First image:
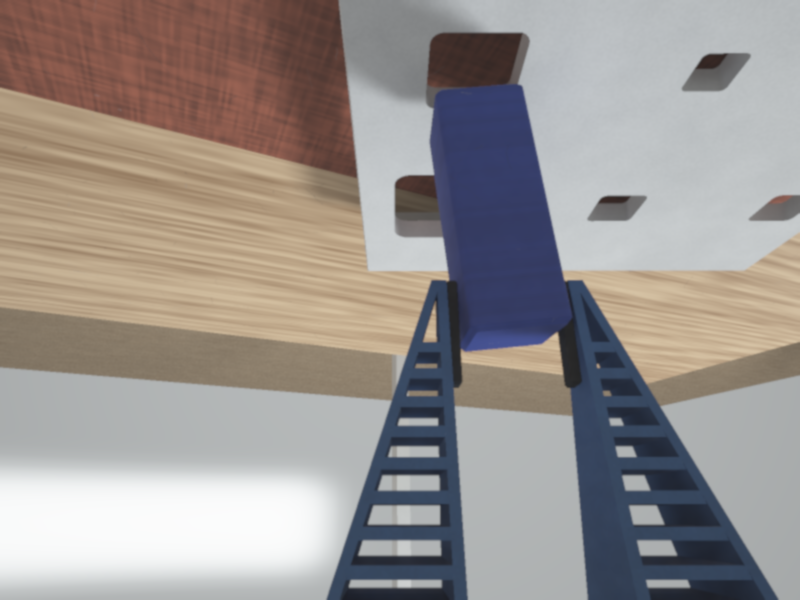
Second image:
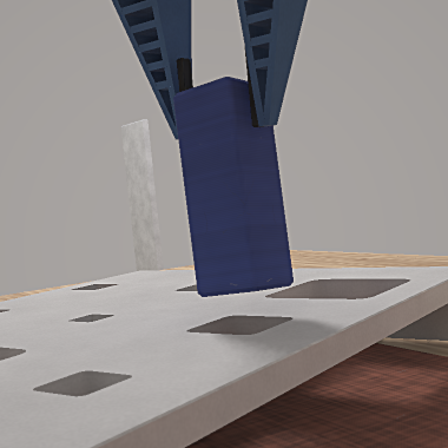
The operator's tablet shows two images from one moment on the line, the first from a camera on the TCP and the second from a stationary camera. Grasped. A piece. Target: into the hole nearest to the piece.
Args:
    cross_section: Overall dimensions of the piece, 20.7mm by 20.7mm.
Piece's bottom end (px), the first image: [472, 113]
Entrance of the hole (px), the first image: [474, 73]
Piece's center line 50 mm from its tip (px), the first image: [505, 302]
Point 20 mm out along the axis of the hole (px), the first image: [479, 138]
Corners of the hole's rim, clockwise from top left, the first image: [430, 32], [532, 32], [510, 108], [424, 109]
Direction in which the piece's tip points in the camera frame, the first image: [-0.10, -0.95, 0.29]
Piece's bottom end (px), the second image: [246, 291]
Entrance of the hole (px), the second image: [240, 324]
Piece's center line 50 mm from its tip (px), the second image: [224, 117]
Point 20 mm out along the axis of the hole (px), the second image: [233, 253]
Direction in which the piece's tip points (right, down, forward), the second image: [0.13, 0.99, -0.05]
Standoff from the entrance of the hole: 9 mm
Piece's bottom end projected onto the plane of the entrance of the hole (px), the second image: [249, 321]
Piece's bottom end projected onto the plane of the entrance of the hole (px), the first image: [470, 87]

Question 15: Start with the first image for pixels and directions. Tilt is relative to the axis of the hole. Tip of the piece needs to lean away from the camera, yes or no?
Yes

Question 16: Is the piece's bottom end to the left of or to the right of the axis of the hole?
Left

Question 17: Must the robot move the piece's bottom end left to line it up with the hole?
No

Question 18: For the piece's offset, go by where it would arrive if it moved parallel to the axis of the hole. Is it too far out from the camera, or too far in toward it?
Too far out from the camera, 4 mm.

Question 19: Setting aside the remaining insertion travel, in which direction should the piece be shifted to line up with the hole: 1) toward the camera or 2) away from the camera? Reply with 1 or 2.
1
